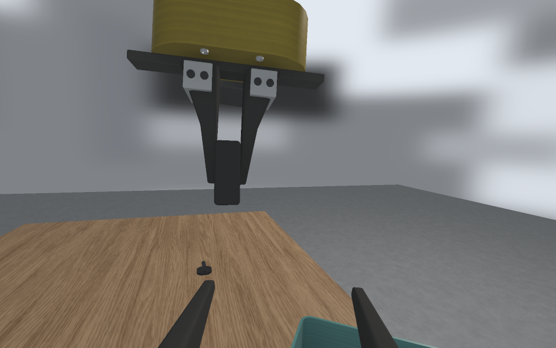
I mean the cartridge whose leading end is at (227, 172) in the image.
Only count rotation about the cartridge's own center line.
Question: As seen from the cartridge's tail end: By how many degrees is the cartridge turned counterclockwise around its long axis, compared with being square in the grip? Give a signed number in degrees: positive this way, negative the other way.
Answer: -2.0
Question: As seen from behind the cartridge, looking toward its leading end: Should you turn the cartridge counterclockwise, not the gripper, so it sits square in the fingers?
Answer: yes
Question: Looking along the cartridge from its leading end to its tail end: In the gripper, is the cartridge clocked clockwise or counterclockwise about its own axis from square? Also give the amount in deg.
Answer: counterclockwise, 2.0°
